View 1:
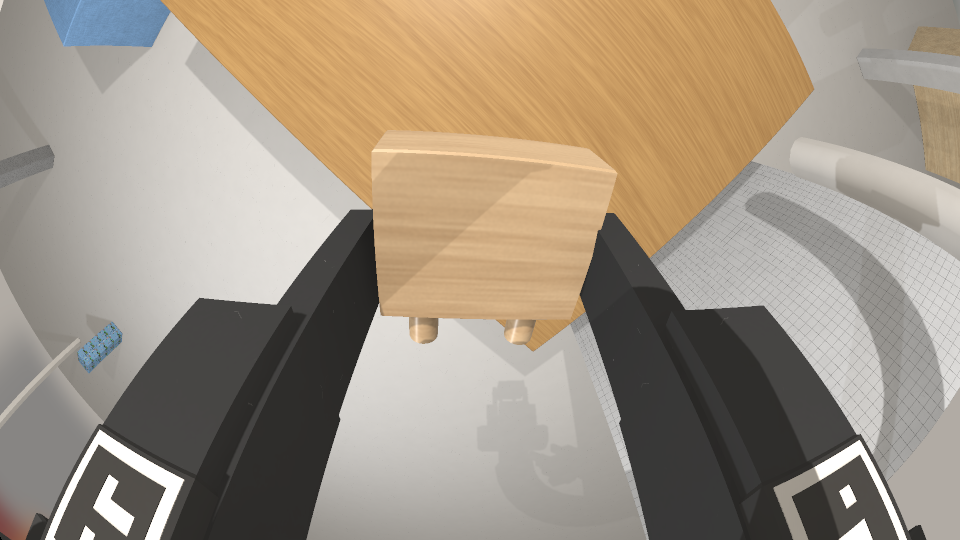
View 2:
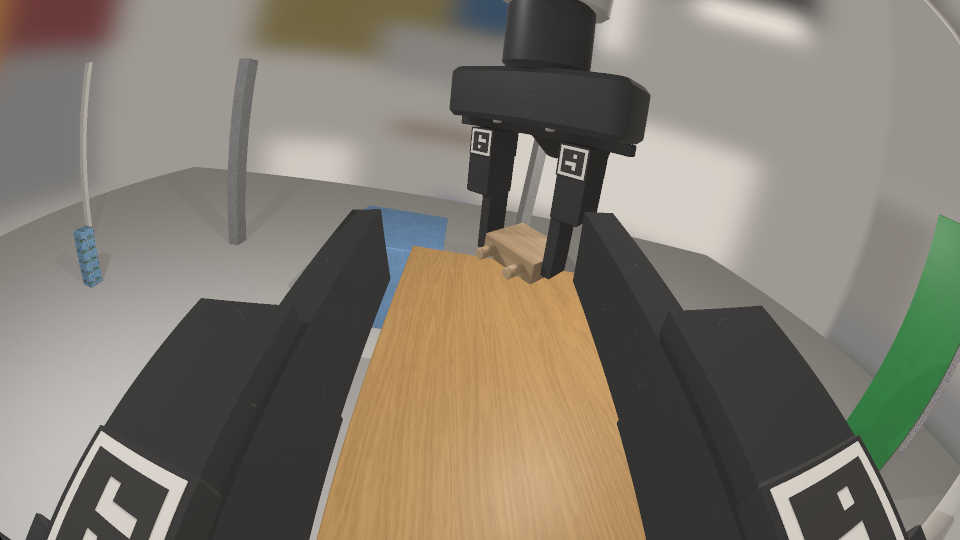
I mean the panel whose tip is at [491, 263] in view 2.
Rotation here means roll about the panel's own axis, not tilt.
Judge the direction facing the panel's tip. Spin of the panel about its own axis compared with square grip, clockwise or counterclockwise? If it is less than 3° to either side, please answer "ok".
clockwise
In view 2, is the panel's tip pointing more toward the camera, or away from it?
toward
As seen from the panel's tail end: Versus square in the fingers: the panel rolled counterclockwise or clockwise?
counterclockwise
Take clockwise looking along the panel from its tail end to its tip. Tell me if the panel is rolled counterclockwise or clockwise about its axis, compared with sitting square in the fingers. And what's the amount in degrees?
6° counterclockwise
